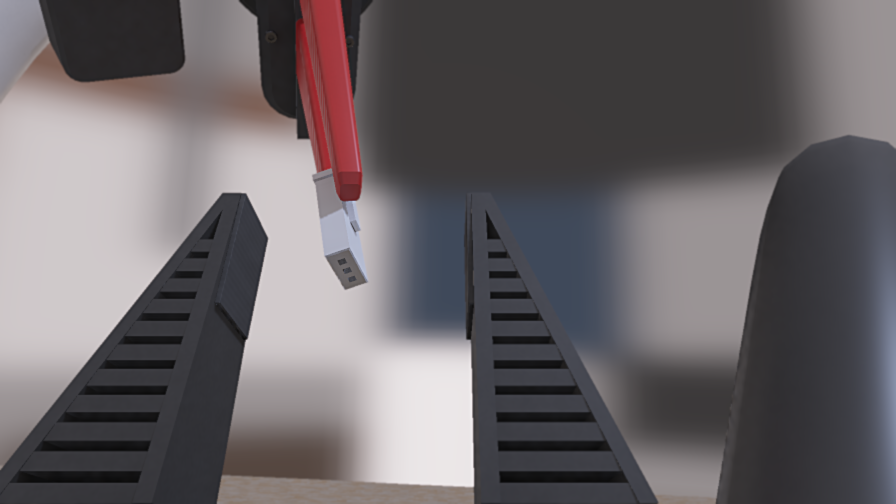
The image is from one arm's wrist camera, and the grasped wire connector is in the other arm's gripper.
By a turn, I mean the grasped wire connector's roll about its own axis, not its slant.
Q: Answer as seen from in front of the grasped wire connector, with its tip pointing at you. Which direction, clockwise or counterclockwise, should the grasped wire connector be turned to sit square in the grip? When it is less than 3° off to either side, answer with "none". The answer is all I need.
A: clockwise

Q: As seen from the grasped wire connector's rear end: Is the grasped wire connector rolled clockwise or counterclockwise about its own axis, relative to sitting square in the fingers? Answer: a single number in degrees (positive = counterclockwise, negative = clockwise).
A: -22.8

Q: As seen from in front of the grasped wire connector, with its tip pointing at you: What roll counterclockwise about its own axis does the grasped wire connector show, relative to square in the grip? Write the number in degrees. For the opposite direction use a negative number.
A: 22.8
